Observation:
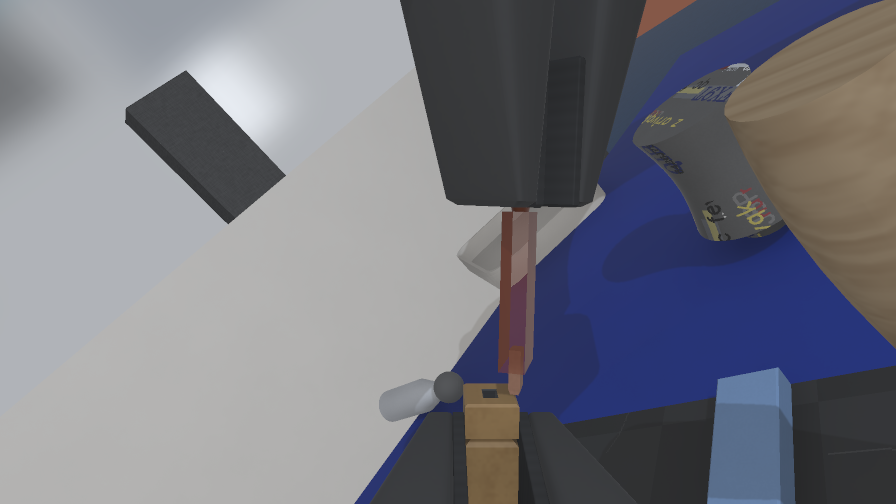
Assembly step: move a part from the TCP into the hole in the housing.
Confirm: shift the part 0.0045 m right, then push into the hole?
No. That move goes the wrong way. Twist the part 16 deg counterclockwise, as seen from its back end. Shift the part 0.0045 m left. Then push it straight in.
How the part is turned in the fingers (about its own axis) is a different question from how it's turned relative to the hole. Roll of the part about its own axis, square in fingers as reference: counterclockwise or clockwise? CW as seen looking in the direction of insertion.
Counterclockwise
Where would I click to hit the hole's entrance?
(489, 393)
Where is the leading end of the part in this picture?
(515, 392)
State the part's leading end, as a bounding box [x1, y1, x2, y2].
[510, 389, 520, 395]
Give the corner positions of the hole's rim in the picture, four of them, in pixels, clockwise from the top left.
(482, 389), (495, 389), (497, 397), (483, 397)
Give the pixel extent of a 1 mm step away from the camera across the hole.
2.1
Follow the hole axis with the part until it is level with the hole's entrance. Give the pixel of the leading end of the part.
(515, 393)
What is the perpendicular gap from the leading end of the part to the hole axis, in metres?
0.0045
